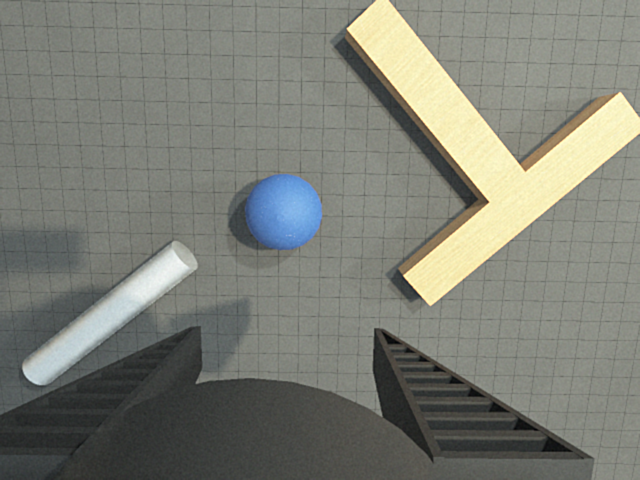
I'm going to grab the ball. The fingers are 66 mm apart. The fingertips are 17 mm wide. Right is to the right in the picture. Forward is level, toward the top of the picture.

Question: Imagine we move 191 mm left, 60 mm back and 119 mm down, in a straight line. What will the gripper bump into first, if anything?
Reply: The steel rod

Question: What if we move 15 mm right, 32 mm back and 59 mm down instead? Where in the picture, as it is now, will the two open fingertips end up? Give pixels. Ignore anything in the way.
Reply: (261, 355) and (385, 356)
